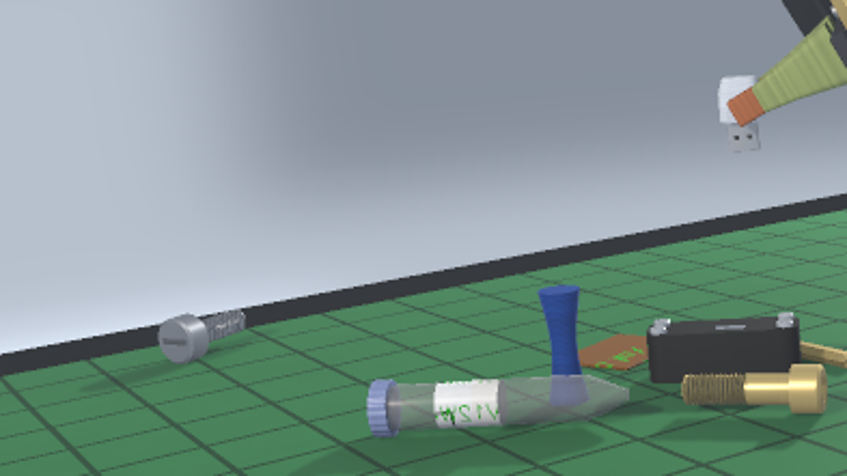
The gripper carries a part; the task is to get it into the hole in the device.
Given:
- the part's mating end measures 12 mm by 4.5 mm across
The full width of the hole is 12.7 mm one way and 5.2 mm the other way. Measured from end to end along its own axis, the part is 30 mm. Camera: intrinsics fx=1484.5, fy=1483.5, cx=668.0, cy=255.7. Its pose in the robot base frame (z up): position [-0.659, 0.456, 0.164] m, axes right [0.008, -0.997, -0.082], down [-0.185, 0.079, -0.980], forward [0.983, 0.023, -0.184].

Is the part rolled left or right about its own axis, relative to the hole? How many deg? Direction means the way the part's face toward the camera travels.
Hard to tell from this view: somewhere between 10.0 degrees left and 24.0 degrees right. I'd look again from closer, or from another side.

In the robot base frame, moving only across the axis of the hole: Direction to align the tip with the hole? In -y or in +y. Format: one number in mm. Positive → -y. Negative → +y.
-11.2

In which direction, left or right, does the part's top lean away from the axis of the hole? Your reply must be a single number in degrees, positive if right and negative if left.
-0.3

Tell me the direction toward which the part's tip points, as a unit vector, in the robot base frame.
[0.04, -0.01, -1.00]

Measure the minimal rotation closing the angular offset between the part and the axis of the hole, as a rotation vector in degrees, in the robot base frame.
[0, 2, 0]

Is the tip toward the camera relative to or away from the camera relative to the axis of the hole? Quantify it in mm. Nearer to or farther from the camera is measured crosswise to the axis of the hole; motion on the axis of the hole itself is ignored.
Hard to tell from this view: probably between 1.0 mm toward and 15.0 mm away. A closer look or another angle would help.

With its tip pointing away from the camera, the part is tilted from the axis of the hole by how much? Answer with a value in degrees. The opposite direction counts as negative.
+2.2

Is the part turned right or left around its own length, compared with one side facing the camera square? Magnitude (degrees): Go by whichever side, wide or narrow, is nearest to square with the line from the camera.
Hard to tell from this view: probably between 35.0 degrees left and 1.0 degrees left. A closer look or another angle would help.
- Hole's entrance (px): (730, 327)
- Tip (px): (744, 150)
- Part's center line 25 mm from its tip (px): (739, 89)
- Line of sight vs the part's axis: 81.0 degrees
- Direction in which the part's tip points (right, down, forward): [0.09, 0.97, 0.22]
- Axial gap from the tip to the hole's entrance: 72.5 mm
